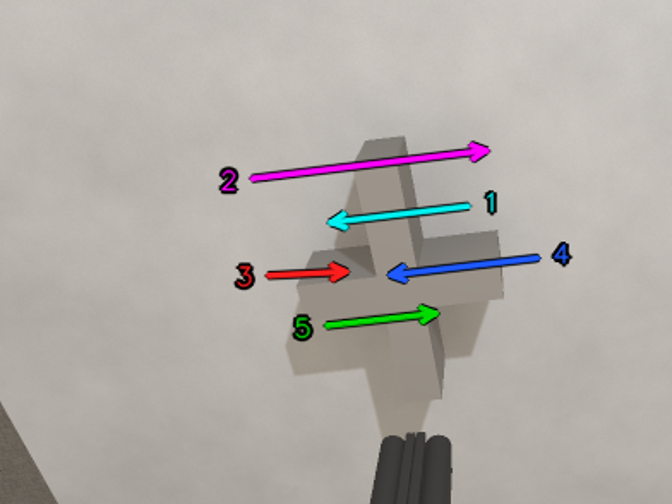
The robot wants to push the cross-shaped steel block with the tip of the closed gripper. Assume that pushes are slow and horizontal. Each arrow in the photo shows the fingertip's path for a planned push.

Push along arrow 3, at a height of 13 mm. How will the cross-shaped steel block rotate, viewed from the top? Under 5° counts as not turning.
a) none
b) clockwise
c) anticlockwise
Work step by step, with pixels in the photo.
The push goes from (268, 275) to (345, 271).
In the photo, it goes mostly right.
The center of mass is at (404, 274). Projected to the push's height, it's at (405, 269).
The push's line passes through the center of mass.
Pushing right, through the center of mass, slides it with almost no turn.
Answer: a
